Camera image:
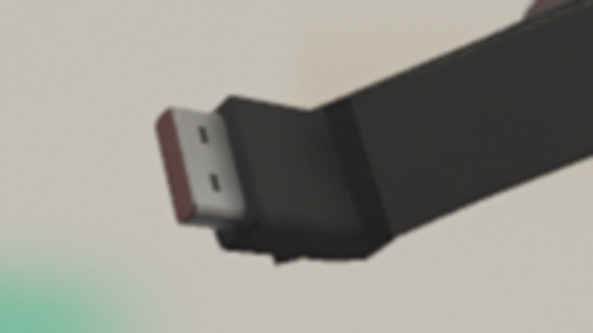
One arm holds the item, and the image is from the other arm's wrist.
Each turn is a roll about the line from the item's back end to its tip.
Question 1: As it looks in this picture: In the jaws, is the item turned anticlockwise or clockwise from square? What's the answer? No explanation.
Anticlockwise
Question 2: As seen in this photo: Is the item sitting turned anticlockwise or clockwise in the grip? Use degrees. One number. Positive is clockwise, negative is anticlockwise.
-18.7
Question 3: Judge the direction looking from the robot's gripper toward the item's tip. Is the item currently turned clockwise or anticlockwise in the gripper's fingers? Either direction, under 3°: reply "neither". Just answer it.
Clockwise
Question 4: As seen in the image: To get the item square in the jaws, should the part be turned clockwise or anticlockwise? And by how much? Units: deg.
18.7° clockwise
